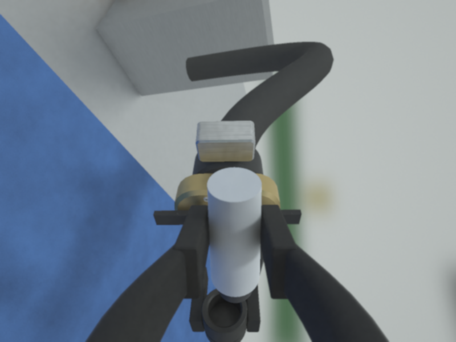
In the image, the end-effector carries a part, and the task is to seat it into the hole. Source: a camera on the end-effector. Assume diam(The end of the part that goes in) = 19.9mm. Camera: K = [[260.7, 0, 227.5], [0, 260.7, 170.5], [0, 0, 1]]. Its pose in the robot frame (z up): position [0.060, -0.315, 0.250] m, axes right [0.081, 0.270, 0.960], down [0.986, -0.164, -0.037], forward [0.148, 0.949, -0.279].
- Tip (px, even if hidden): [235, 286]
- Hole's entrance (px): [224, 308]
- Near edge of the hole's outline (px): [224, 325]
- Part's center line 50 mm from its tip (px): [234, 226]
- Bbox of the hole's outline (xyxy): [207, 292, 240, 325]
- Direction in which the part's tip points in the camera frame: [0.02, 0.80, 0.60]
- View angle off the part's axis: 29 degrees
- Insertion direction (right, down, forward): [0.02, 0.80, 0.60]
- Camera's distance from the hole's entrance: 18.0 cm
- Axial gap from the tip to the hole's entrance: 22.4 mm
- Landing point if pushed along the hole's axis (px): [235, 305]
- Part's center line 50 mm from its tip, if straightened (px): [234, 226]
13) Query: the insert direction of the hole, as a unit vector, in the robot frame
[0.88, 0.44, -0.17]
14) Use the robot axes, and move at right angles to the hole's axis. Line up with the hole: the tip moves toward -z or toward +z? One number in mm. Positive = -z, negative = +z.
6.3
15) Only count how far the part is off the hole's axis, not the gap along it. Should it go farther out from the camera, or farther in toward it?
Farther in toward the camera, 1.1 mm.
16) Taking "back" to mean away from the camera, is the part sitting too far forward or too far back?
too far back
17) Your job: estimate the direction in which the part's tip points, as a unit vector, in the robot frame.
[0.88, 0.44, -0.18]
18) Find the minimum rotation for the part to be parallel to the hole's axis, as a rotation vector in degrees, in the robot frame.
[0, 0, 0]
